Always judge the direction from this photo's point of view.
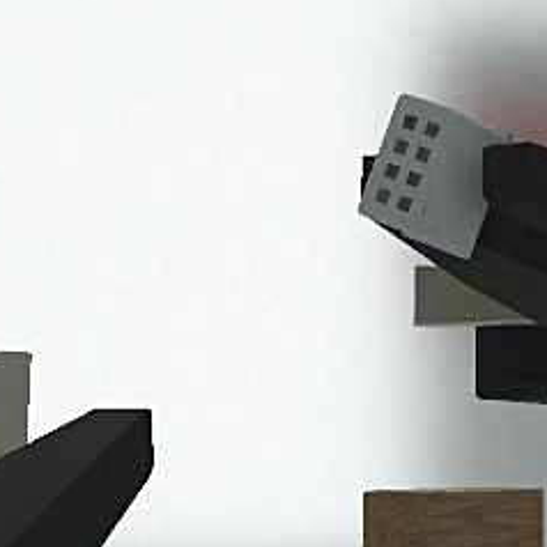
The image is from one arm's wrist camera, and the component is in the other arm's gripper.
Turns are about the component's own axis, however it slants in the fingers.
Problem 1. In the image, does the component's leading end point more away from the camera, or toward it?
Toward

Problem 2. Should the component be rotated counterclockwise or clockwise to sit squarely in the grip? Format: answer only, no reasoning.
Counterclockwise
